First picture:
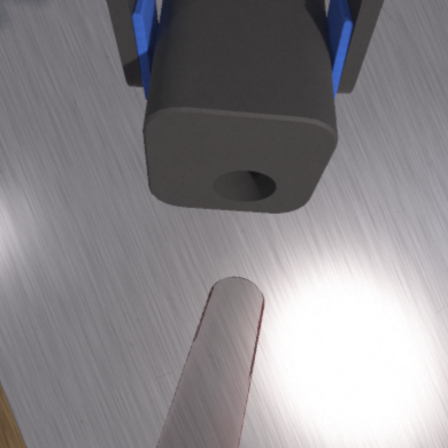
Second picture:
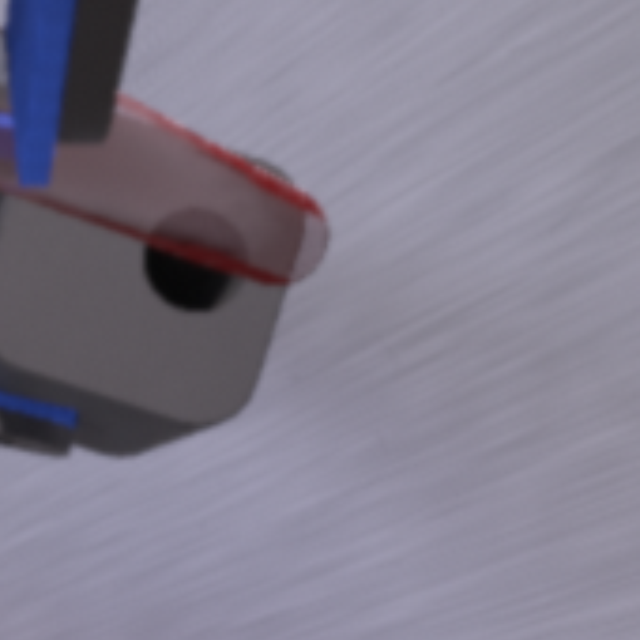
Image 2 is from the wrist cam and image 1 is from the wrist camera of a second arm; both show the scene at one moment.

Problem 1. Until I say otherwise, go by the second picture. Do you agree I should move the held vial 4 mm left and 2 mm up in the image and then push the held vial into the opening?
No. Tilt the held vial's back end 34° right, pivoting on its tip. Then make that move, and guide it straight in.

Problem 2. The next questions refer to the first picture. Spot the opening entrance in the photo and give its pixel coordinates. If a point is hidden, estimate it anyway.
(244, 187)

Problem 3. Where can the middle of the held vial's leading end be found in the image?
(237, 296)

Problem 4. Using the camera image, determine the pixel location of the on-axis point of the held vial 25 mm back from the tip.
(209, 402)

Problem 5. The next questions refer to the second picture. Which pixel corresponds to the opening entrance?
(195, 260)

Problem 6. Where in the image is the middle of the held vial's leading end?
(281, 238)

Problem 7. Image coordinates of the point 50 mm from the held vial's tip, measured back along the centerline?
(98, 156)

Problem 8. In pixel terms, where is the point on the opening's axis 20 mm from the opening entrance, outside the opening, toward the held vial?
(235, 226)

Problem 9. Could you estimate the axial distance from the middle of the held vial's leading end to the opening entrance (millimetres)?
23 mm

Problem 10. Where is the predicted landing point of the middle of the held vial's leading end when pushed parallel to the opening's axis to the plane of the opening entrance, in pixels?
(230, 275)

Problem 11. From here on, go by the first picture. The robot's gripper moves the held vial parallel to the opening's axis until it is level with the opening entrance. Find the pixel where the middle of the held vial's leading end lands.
(240, 197)

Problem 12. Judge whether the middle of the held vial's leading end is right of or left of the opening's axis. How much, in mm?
Left, 1 mm

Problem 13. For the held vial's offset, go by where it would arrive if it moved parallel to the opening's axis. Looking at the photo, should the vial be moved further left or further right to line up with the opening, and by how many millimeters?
Further right, 1 mm
